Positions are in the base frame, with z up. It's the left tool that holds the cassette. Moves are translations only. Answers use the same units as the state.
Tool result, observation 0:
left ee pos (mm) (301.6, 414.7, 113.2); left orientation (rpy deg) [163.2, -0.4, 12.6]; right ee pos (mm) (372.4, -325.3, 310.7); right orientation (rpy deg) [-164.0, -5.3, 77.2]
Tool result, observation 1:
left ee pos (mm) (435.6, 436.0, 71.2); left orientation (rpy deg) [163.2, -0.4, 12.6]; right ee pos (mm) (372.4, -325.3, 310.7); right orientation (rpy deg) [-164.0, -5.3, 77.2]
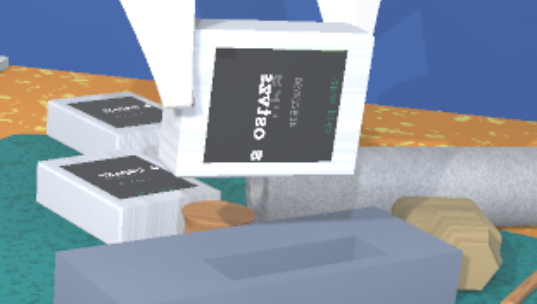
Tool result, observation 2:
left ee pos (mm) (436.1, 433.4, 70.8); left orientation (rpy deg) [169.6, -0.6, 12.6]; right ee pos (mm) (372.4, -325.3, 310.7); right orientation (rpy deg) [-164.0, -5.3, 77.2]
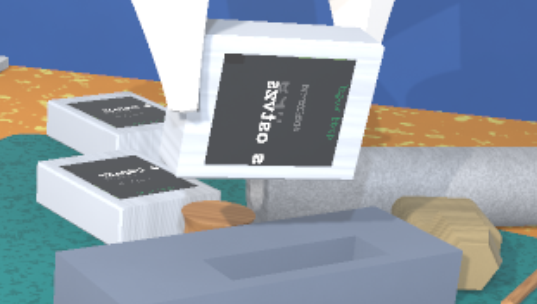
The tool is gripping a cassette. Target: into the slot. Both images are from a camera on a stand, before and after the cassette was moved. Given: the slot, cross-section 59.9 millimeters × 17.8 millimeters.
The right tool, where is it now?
(372.4, -325.3, 310.7)
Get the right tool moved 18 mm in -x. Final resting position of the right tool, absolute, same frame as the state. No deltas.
(354.4, -325.3, 310.7)
